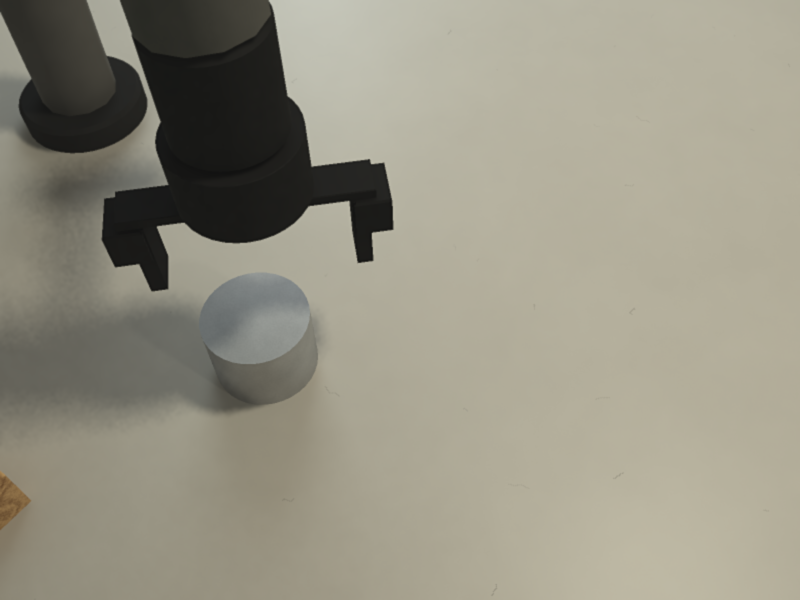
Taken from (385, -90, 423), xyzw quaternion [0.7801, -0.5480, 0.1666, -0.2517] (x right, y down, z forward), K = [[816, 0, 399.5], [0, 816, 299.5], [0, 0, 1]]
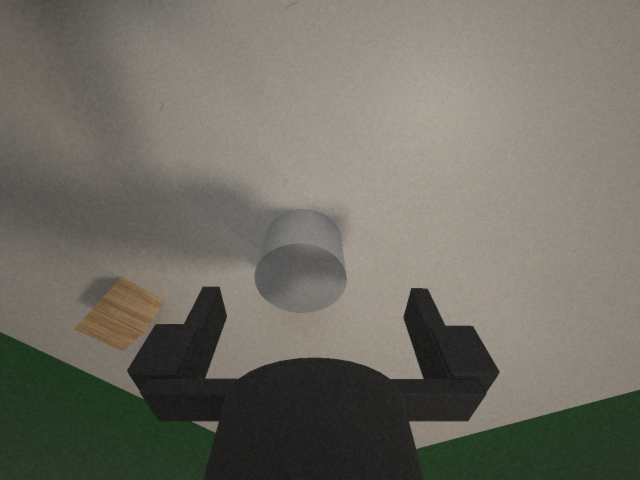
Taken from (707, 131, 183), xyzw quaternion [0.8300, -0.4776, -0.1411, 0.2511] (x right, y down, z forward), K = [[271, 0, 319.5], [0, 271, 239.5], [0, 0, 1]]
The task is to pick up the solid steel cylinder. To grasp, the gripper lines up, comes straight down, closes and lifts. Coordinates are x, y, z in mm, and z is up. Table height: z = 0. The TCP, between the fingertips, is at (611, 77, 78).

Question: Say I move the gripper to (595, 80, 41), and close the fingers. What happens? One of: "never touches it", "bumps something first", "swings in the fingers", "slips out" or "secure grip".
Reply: secure grip

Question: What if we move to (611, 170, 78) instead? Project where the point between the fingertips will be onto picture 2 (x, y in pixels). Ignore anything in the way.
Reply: (136, 229)
